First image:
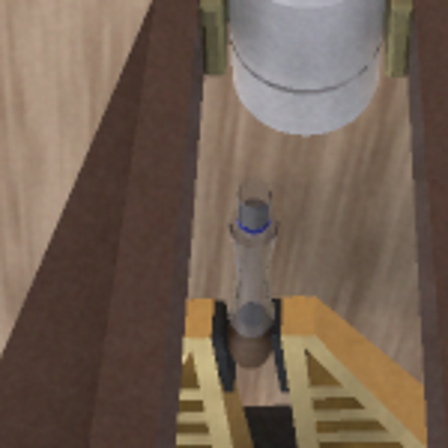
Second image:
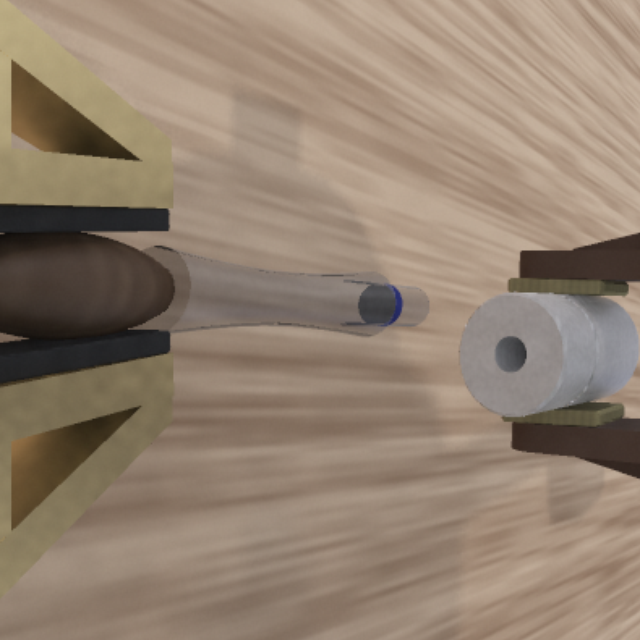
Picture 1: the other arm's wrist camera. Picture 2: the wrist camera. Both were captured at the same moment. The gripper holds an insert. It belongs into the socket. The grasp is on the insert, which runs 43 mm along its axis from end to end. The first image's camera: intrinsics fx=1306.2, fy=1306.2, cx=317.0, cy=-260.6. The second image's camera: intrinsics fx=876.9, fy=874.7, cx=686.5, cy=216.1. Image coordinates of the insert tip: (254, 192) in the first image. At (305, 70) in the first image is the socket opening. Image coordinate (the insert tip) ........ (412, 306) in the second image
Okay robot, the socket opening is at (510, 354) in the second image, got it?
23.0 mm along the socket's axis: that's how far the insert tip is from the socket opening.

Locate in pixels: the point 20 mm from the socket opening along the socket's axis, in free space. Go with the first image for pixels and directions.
(304, 161)
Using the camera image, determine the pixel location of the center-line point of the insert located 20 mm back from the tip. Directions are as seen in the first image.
(252, 276)
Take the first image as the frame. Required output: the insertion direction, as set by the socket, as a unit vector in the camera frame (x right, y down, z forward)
[0.01, -0.71, -0.70]
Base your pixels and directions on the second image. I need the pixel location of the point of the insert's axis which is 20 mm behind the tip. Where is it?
(266, 297)
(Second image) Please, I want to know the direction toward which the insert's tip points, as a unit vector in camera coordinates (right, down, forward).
[0.26, 0.13, 0.96]
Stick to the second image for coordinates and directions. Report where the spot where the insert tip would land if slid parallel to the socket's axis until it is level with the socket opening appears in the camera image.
(529, 307)
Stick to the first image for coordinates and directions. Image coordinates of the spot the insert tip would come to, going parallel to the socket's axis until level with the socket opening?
(249, 89)
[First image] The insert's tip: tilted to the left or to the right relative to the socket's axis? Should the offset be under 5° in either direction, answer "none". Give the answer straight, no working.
none
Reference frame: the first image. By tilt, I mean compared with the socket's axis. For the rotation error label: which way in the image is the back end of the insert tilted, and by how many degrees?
Left, 2°
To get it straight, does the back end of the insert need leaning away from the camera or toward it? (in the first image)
Away from the camera
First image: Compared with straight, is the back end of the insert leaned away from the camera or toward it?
Toward the camera
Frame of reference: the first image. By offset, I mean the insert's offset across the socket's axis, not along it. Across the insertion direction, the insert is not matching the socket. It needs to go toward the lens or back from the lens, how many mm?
Back from the lens, 2 mm.
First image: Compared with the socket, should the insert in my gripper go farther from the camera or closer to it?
It should go farther from the camera.
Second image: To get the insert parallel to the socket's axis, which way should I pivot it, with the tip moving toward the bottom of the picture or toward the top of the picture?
Up
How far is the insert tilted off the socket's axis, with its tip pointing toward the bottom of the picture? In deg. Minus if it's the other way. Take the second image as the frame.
2
